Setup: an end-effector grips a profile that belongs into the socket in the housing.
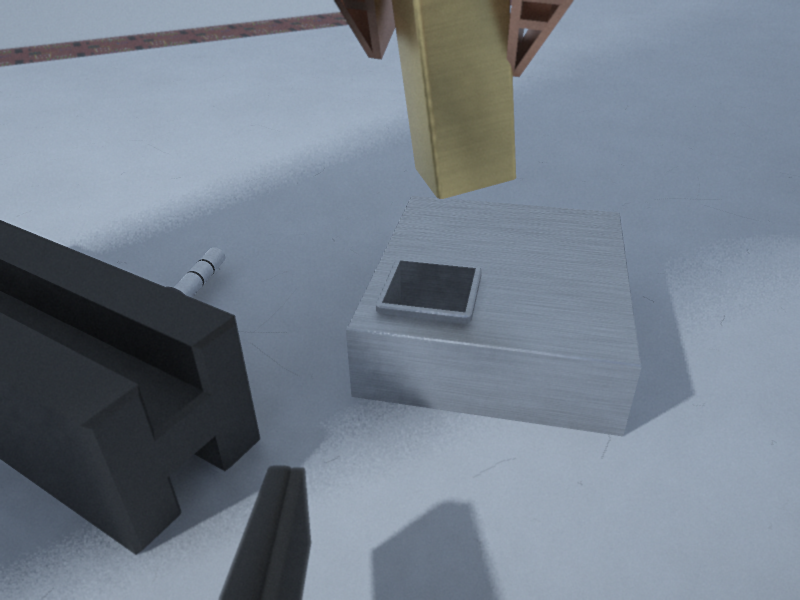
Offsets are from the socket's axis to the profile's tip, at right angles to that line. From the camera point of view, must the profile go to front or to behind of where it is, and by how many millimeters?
To front, 9 mm
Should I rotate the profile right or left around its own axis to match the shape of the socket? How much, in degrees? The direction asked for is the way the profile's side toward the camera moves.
Left, 28°
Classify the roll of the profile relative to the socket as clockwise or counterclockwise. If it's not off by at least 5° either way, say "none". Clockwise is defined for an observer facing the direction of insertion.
Counterclockwise
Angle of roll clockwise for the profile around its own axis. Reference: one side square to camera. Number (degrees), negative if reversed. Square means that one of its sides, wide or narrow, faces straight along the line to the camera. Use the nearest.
-18
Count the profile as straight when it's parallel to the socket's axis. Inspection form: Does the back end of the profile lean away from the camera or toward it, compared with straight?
The back end leans 4° toward the camera.
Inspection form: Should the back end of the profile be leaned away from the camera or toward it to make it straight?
The back end should be leaned 4° away from the camera.
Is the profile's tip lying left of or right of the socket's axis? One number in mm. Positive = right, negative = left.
8
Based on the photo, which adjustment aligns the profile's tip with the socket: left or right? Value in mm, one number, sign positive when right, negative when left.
-8
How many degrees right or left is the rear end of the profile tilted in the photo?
7° left.
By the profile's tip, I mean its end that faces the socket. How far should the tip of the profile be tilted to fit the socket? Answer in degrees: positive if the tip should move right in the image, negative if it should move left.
-7°
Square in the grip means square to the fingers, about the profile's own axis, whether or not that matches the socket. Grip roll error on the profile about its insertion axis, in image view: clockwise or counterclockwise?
counterclockwise
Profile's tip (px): [463, 172]
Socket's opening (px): [430, 284]
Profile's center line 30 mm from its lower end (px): [452, 47]
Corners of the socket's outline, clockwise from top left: [400, 260], [476, 268], [465, 312], [381, 302]
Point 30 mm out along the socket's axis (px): [432, 177]
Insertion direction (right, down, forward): [0.02, 0.82, 0.57]
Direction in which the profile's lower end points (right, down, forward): [0.14, 0.78, 0.61]
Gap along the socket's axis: 28 mm
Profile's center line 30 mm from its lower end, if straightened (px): [469, 43]
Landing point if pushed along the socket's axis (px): [459, 267]
